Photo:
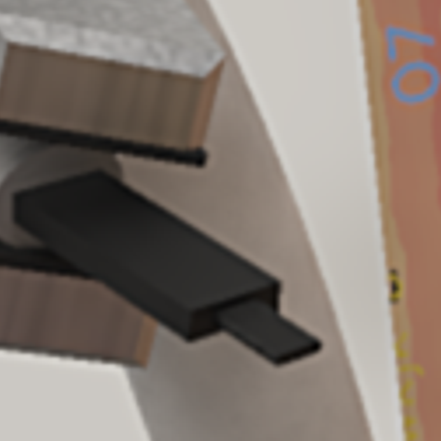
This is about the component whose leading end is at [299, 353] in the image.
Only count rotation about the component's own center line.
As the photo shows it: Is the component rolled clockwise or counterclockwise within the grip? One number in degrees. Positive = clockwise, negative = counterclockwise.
-15
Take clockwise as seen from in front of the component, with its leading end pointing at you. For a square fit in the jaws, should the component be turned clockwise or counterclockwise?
clockwise
